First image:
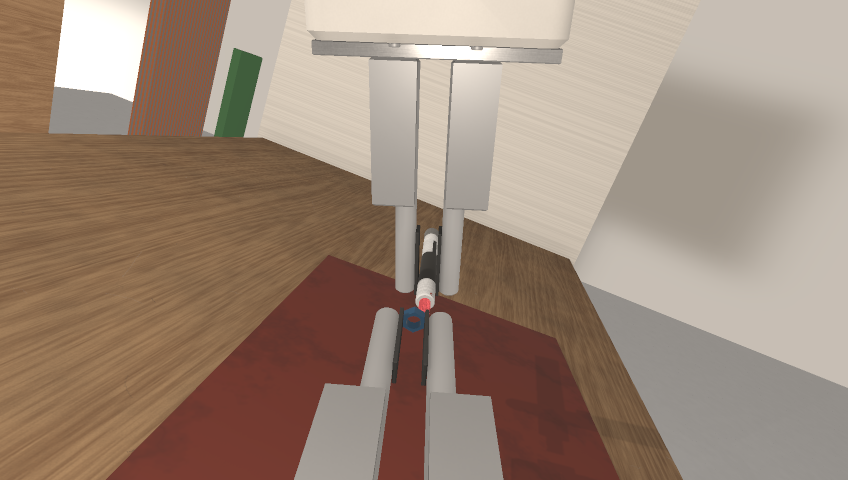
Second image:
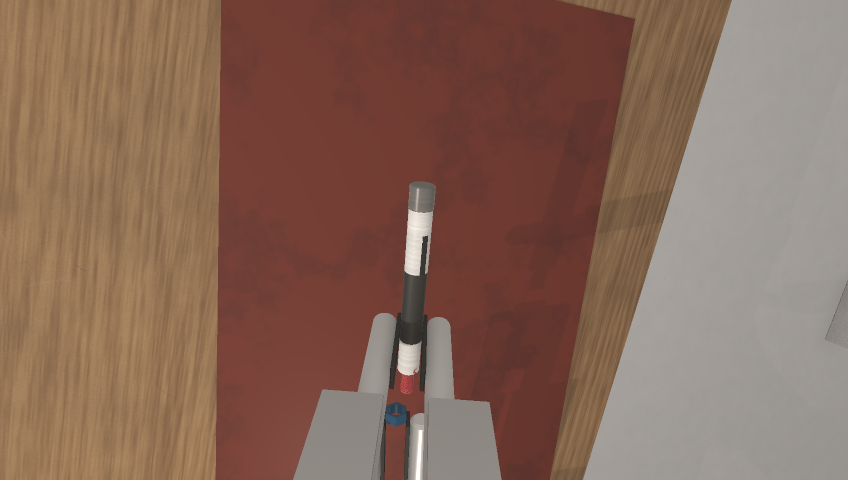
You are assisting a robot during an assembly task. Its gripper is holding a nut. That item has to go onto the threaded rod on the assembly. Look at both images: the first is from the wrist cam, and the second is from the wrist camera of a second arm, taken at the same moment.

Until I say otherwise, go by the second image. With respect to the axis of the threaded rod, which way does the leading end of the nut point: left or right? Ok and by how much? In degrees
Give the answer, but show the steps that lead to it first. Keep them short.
Leading end at x=396, y=409
10 mm back along its center line: x=395, y=426
If it were straight, that would be at x=395, y=426
The difference has a component of 0.7 px right
At about 2.11 px/mm, that's 0.7 / 2.11 = 0.3 mm
Its rear end leans asin(0.3 / 10) = 2° that way, so its leading end points left
So: Left, 2 degrees
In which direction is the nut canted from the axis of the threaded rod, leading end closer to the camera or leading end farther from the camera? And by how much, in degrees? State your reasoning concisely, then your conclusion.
Leading end at x=396, y=409
10 mm back along its center line: x=395, y=426
If it were straight, that would be at x=395, y=426
The difference has a component of 0.0 px closer to the camera
At about 1.59 px/mm, that's 0.0 / 1.59 = 0.0 mm
Its rear end leans asin(0.0 / 10) = 0° that way
So: 0 degrees
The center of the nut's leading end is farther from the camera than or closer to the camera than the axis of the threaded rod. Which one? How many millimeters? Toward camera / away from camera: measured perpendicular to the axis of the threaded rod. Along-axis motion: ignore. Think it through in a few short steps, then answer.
The second image: leading end at x=396, y=409, threaded rod at x=406, y=389
The first image: leading end at x=414, y=316, threaded rod at x=423, y=315
Let g be the gap along the axis, d the offset away from the second image's camera, and s the offset to the right in the second image
s ≈ -4.1 mm
In the second image it looks 9.1 mm out along the axis: 0.77 g - 0.64 d - 0.01 s = 9.1
In the first image it looks 0.9 mm out along the axis: 0.56 g + 0.83 d - 0.04 s = 0.9
Solving: g = 8.0 mm, d = -4.5 mm
So: Closer, 4.5 mm
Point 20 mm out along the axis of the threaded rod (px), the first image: x=420, y=340
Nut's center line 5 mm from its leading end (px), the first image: x=413, y=322
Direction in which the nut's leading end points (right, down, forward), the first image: [0.03, -0.41, 0.91]
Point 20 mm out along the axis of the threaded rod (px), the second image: x=403, y=423
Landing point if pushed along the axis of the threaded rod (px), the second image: x=397, y=395
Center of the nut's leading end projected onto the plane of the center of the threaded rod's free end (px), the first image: x=415, y=306
